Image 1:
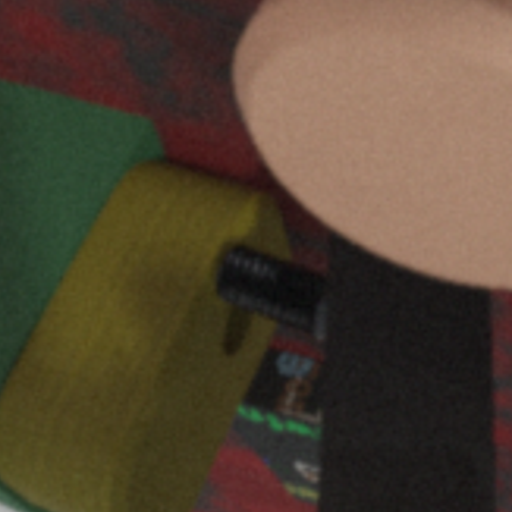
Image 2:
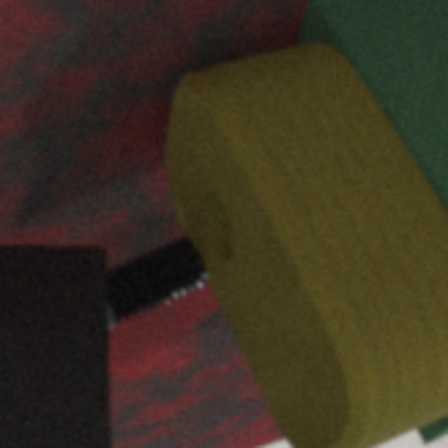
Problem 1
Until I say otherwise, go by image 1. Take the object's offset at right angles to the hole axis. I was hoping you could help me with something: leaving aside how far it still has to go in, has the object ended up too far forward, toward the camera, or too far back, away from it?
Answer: forward

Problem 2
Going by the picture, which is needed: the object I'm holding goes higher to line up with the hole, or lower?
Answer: lower

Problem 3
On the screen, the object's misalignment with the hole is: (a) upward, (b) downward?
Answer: (a) upward

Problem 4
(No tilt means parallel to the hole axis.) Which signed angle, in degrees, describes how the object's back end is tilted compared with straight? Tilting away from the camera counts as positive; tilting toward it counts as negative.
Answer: -6°

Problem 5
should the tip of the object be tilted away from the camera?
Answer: no

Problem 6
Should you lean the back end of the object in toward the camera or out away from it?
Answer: away
